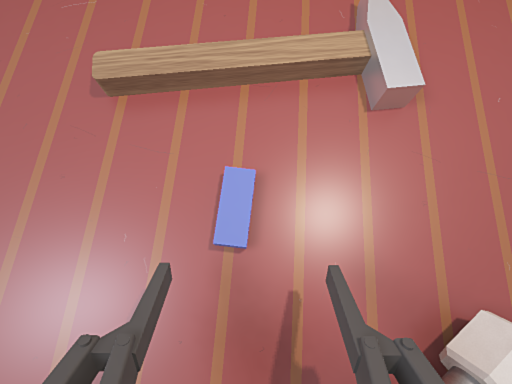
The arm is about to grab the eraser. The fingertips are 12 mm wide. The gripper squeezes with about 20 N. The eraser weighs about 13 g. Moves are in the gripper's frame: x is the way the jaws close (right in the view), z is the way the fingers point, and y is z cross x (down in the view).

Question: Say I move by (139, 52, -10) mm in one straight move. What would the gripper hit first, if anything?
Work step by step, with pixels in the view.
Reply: Path of the gripper's tip: (249, 272) to (472, 350)
Height above the table: 45 mm to 15 mm
After 86 mm, a finger hits the dumbbell at (495, 368).
Answer: The dumbbell

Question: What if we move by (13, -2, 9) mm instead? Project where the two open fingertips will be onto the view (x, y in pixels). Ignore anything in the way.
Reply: (196, 257) and (345, 260)

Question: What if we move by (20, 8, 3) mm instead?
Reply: (209, 278) and (358, 280)

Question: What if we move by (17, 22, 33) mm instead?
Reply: (212, 260) and (335, 262)

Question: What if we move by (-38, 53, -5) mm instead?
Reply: (117, 340) and (255, 342)
